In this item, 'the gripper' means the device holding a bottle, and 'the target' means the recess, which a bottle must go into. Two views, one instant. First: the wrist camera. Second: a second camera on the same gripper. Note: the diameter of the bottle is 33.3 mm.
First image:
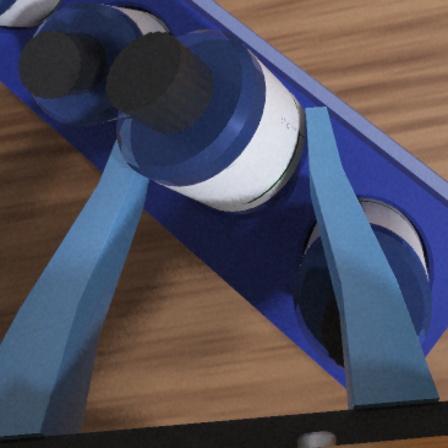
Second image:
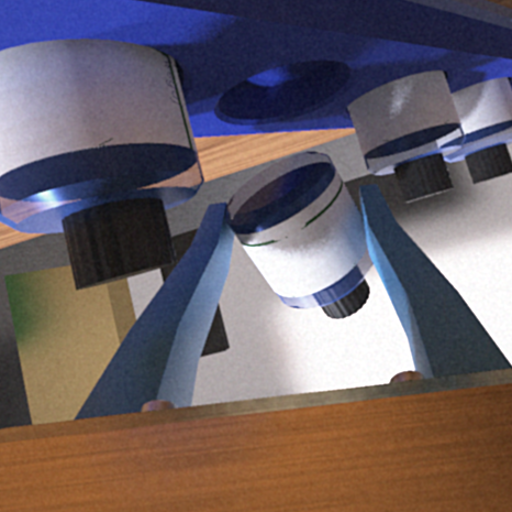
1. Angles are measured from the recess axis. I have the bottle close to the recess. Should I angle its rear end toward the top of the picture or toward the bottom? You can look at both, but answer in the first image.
Bottom
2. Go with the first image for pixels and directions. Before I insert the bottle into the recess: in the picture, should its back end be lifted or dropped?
Dropped
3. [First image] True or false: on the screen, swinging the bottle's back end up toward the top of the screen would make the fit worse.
True
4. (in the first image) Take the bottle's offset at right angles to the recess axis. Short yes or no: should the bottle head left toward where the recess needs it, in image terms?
Yes
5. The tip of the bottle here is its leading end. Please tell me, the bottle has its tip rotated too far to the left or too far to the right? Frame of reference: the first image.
Too far to the right.
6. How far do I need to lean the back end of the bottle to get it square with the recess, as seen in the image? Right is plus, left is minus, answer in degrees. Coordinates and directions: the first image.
14°
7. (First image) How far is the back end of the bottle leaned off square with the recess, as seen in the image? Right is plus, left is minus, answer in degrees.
-14°
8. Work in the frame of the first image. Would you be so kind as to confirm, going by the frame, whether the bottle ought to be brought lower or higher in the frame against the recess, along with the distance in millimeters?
Lower, 6.9 mm
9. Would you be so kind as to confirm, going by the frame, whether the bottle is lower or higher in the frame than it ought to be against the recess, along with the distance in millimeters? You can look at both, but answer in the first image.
Higher, 6.9 mm
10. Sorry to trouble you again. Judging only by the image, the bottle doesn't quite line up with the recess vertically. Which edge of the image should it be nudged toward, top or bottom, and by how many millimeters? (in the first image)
Bottom, 6.9 mm
